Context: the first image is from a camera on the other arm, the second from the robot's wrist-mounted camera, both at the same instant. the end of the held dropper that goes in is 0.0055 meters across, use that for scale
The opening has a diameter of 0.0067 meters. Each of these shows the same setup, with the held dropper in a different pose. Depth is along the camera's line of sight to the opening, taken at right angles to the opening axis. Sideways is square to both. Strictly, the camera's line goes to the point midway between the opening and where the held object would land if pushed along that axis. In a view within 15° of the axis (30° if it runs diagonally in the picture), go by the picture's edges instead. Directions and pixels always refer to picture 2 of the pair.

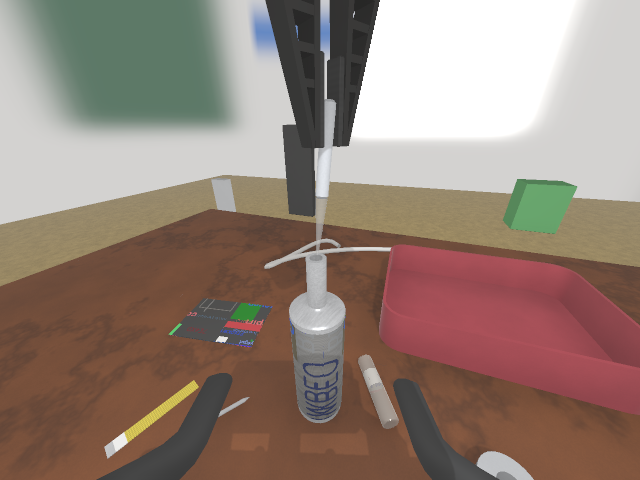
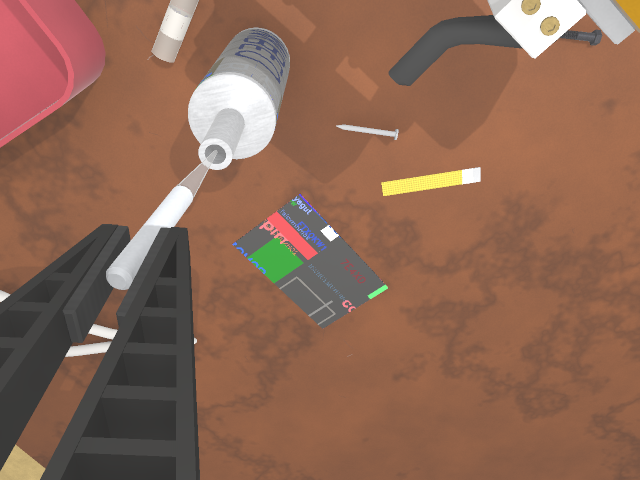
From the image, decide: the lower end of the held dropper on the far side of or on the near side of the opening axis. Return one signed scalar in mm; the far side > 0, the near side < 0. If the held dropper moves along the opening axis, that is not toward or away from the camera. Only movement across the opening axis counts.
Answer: -2.4

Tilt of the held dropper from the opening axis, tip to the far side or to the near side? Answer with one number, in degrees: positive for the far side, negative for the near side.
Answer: -4.2

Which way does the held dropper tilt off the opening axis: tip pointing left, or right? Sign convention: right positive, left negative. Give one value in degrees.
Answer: 6.1

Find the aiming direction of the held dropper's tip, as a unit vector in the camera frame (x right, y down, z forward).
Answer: [0.14, -0.53, 0.83]

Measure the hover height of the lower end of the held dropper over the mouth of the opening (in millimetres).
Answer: 3.0

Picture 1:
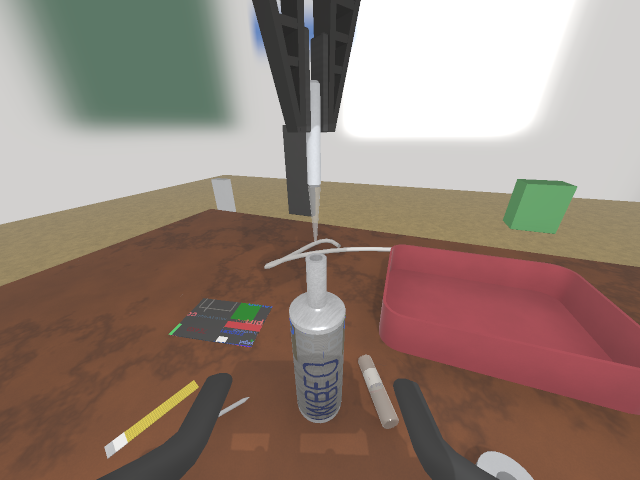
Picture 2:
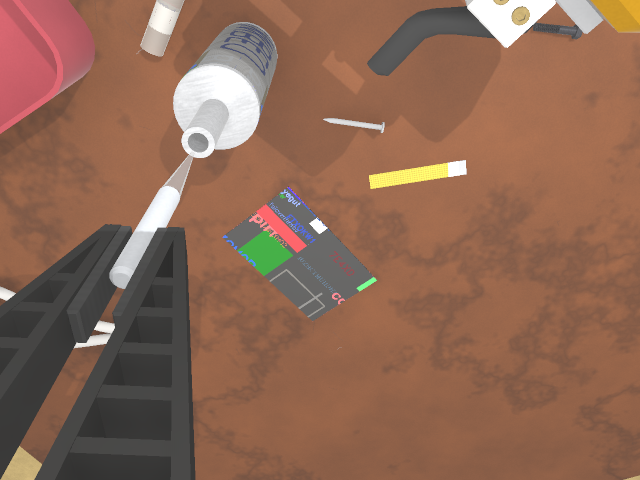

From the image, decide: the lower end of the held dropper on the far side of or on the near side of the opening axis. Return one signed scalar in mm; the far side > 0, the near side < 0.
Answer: 0.1

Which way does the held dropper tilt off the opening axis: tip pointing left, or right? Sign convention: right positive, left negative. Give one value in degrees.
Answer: 0.2

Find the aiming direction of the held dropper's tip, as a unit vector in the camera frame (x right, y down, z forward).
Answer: [0.02, -0.53, 0.85]

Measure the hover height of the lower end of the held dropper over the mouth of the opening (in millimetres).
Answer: 8.3

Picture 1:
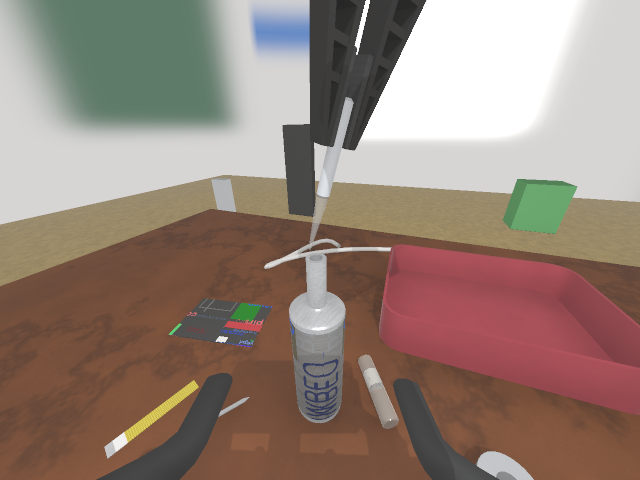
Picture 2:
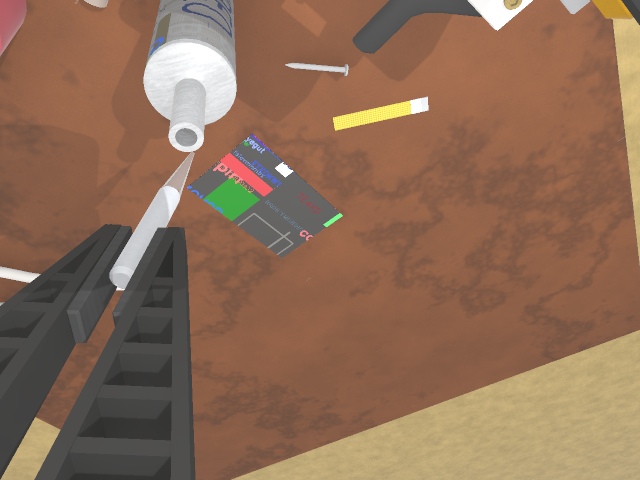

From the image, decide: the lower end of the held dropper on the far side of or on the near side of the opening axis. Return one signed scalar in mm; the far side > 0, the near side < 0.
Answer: 2.4

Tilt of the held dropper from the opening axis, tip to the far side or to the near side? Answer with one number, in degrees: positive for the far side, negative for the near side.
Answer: 9.4

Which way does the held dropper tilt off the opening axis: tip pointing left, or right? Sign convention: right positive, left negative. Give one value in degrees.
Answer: 10.6

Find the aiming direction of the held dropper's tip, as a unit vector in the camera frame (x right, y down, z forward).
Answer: [0.02, -0.53, 0.85]

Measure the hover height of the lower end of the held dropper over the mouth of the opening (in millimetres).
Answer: 4.5
